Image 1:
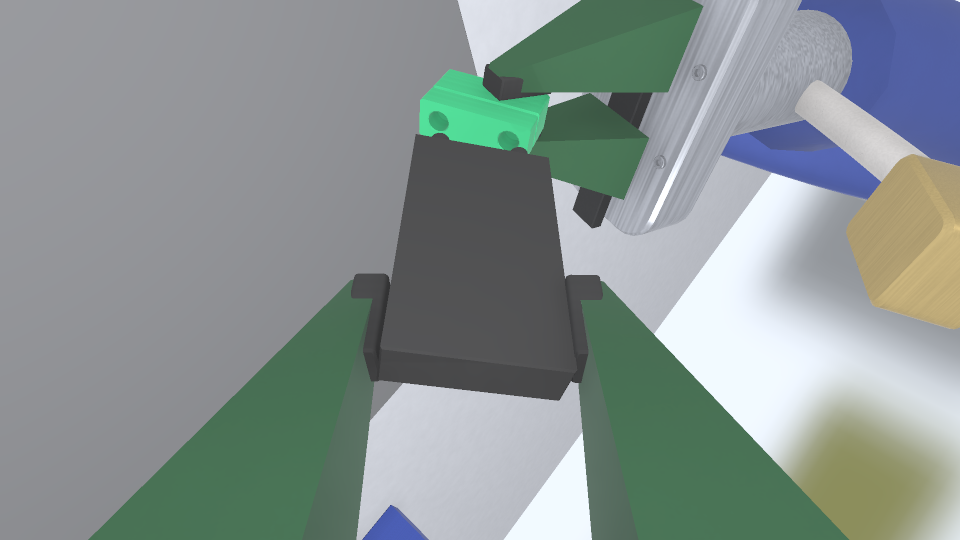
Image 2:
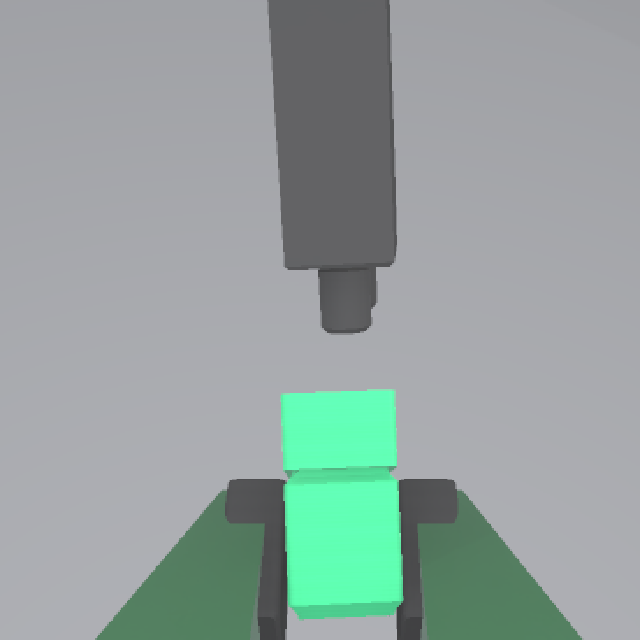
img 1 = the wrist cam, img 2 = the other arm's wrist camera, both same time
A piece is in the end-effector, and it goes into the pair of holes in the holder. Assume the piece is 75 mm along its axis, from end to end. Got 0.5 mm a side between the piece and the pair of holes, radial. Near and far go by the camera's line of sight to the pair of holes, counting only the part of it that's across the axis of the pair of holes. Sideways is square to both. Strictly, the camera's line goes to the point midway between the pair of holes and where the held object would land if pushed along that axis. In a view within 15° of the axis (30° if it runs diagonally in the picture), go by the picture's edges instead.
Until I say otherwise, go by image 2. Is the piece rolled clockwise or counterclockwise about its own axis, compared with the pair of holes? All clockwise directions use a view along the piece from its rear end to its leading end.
clockwise

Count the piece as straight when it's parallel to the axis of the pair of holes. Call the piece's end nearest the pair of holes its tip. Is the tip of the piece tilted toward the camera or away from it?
away

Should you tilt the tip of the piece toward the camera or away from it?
toward

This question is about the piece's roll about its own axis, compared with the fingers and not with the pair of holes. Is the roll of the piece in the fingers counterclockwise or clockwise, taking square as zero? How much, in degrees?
11 degrees clockwise

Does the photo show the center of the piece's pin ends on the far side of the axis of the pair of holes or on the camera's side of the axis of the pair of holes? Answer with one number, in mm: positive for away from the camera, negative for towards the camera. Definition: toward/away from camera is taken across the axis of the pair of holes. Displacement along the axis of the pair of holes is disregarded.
-5.6

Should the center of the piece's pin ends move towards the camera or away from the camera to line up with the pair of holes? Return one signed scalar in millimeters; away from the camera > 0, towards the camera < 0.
5.6

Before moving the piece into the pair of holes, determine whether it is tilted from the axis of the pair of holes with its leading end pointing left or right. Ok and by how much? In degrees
0 degrees
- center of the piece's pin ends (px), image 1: (479, 147)
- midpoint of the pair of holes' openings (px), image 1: (472, 131)
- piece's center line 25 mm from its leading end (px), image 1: (478, 203)
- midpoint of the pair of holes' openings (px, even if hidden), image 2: (335, 411)
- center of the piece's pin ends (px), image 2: (352, 318)
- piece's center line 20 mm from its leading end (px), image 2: (344, 141)
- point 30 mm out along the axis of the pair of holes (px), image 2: (326, 174)
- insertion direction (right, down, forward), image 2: [0.04, 1.00, -0.05]
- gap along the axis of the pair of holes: 10.3 mm
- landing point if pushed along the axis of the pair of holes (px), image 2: (355, 404)
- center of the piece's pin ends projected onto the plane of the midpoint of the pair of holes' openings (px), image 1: (491, 129)

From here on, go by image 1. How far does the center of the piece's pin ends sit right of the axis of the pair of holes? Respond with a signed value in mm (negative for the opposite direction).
4.2

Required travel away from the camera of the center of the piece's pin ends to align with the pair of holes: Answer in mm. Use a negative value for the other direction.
4.4

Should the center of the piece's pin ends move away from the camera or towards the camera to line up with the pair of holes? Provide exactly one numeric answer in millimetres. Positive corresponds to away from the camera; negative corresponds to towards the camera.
4.4
